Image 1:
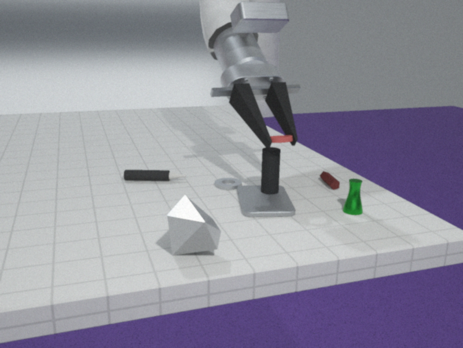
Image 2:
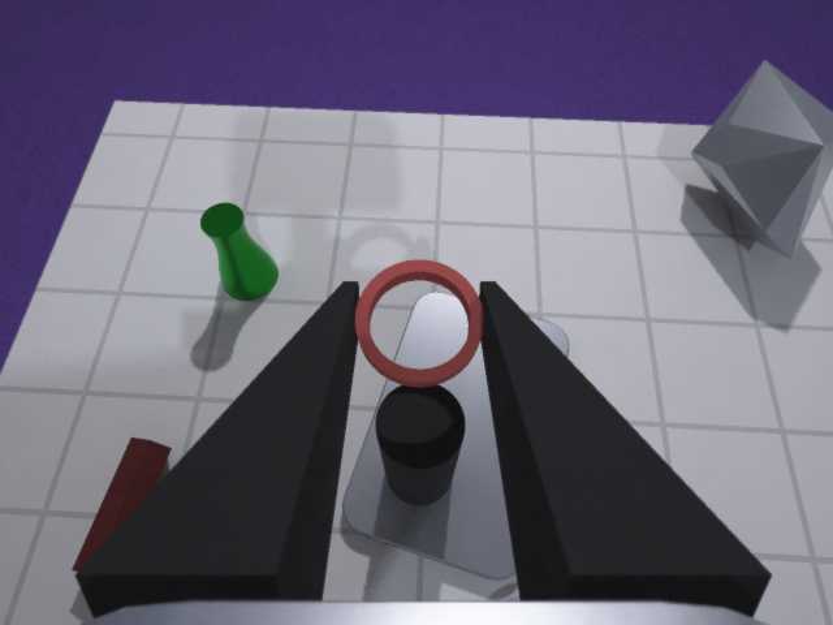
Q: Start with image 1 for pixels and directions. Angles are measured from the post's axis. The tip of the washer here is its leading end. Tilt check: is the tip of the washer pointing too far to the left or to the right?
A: right

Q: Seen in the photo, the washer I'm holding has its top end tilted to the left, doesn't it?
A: Yes

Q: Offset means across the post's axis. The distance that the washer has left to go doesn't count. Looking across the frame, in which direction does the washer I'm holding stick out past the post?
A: To the right.

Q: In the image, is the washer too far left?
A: No

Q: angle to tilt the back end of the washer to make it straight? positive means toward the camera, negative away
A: +8°

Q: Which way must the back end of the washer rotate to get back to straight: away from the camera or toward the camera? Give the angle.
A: Toward the camera, 8°

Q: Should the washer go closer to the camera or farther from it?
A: Farther

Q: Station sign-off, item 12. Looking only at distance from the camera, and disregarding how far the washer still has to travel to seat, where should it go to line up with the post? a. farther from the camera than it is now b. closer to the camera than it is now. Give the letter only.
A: a
